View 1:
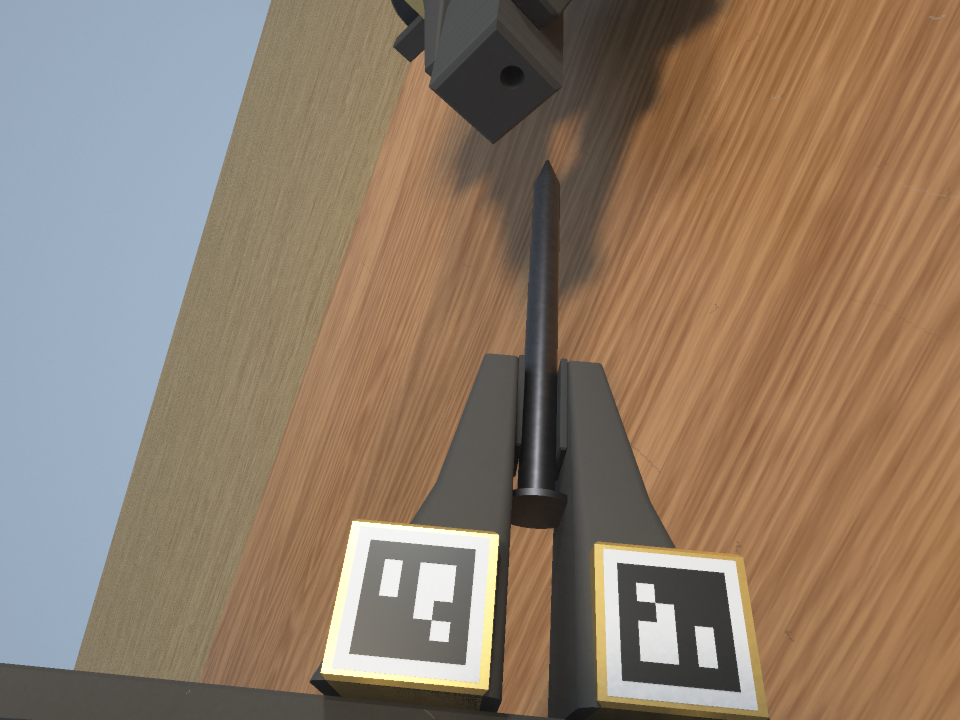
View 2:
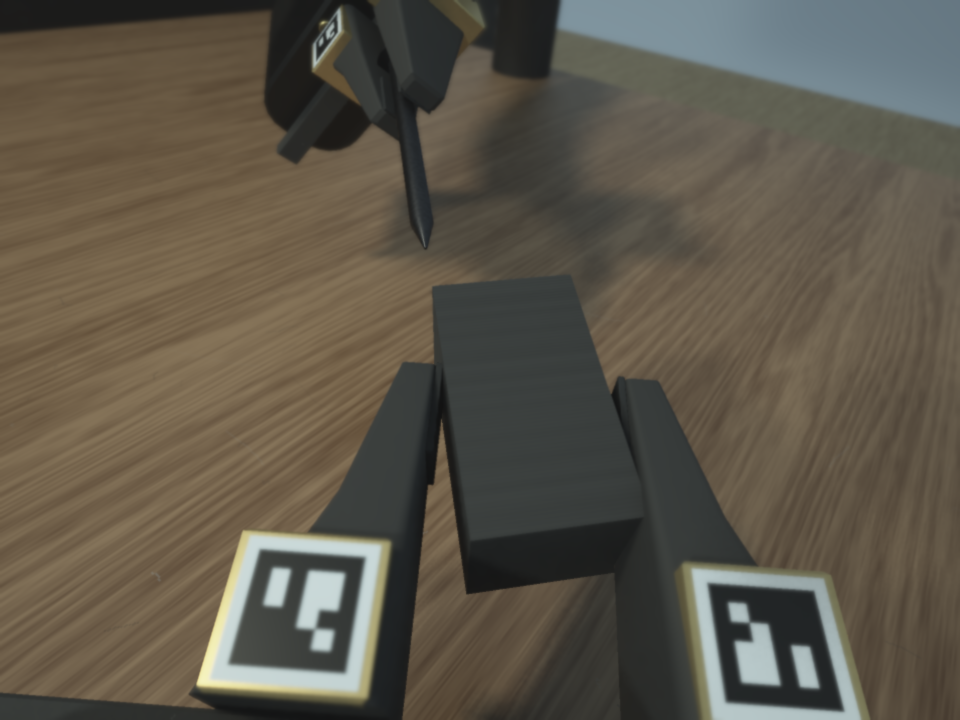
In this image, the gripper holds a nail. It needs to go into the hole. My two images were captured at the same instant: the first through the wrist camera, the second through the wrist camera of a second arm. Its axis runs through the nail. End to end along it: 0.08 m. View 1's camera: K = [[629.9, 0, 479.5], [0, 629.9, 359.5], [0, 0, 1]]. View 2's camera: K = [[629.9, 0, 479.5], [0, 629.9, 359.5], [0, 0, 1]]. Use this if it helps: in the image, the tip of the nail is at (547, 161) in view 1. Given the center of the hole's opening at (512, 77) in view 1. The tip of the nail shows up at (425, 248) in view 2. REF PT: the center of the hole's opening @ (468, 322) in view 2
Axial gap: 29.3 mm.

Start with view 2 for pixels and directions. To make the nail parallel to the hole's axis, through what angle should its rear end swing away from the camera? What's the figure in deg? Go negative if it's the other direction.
0.0
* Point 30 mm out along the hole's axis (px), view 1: (504, 154)
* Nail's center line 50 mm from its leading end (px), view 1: (541, 344)
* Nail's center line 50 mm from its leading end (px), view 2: (406, 121)

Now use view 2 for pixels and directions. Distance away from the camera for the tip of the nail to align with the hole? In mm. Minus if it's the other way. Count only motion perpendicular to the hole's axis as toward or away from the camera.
-7.4
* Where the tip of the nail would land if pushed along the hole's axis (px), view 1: (550, 86)
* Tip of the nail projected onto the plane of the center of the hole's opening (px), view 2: (441, 351)
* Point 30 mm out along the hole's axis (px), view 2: (448, 216)

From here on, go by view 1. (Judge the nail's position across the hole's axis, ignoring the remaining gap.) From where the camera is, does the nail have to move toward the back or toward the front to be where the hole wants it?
front

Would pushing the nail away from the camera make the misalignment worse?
Yes
